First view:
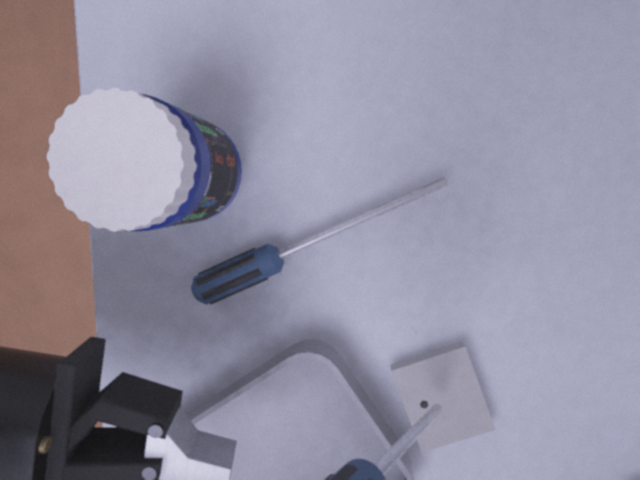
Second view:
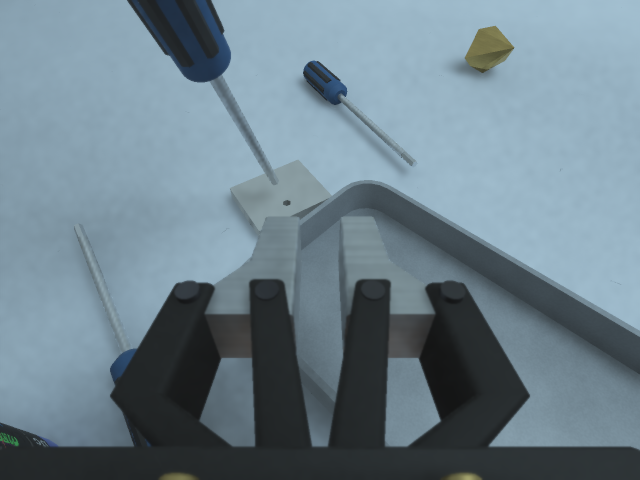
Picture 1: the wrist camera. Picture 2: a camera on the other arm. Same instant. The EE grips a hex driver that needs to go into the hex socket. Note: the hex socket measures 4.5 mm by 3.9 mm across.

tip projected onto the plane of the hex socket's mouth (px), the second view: (277, 198)

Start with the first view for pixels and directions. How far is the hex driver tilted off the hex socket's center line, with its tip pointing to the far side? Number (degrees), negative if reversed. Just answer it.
16.9

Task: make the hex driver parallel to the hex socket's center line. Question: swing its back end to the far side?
yes
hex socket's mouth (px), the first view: (424, 404)
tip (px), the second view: (275, 181)
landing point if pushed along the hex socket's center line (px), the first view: (433, 396)
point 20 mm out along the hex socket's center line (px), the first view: (430, 425)
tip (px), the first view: (437, 407)

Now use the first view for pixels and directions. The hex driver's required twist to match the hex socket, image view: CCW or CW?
CCW

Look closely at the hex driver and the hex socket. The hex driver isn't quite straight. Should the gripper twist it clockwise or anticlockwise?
anticlockwise

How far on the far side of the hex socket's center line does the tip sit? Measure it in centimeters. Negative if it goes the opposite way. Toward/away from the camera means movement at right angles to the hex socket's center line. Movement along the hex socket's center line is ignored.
-0.3

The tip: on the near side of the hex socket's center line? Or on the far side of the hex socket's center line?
near side
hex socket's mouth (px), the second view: (286, 202)
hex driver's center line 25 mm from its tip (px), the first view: (422, 423)
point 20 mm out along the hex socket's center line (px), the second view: (282, 173)

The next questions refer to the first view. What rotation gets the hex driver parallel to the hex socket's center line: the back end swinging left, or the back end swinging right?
right
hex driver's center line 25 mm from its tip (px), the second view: (262, 159)
